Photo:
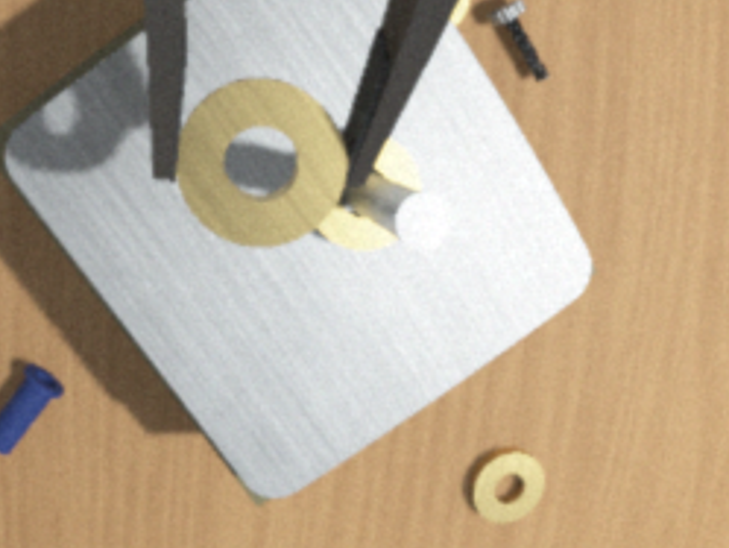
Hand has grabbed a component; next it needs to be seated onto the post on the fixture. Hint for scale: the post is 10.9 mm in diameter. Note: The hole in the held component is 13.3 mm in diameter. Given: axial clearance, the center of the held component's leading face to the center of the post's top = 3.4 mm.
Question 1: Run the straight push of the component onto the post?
Not yet. Tilt the component's back end 3° right and 5° toward the top of the picture, pivoting on its leading end. Move the component 32.4 mm right and 11.1 mm toward the bottom of the picture. Then slide it straight on.
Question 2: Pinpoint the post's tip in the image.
[423, 222]
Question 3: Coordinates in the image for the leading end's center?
[259, 158]
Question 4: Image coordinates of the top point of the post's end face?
[424, 193]
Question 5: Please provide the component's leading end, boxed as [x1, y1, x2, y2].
[177, 77, 340, 238]
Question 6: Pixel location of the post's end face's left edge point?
[396, 221]
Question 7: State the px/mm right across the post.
4.9
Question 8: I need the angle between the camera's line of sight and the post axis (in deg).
18
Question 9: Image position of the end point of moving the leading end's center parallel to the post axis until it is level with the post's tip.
[257, 157]
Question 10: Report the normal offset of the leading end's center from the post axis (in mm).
34.3
